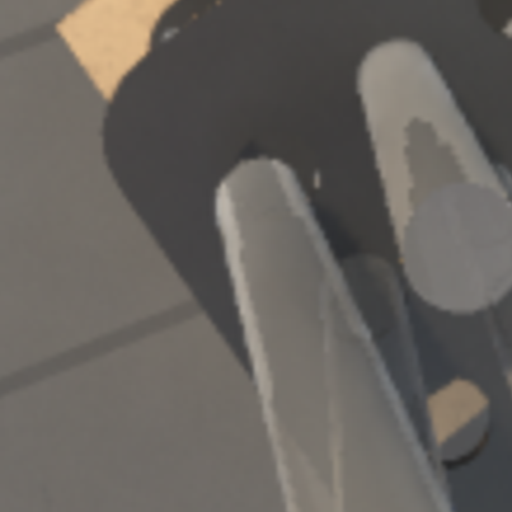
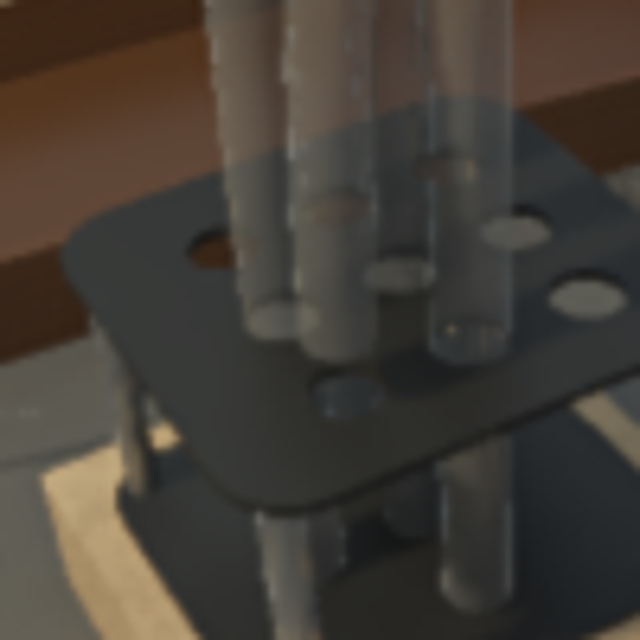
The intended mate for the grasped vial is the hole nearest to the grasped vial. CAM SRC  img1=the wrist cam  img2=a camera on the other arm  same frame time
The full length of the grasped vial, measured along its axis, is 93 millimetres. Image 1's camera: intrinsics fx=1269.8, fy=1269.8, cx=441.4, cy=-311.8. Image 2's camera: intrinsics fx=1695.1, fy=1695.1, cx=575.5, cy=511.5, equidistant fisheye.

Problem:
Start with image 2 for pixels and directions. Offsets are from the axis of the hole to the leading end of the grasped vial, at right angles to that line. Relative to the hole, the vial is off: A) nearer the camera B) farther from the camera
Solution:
A

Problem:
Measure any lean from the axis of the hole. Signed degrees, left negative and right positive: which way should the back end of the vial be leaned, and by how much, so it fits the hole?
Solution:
-3°

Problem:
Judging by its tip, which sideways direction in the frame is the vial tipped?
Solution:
Left

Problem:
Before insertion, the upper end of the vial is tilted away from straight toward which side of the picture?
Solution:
Right

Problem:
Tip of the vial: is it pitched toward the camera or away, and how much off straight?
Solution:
Toward, 7°

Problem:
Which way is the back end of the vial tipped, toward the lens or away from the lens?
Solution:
Away from the lens
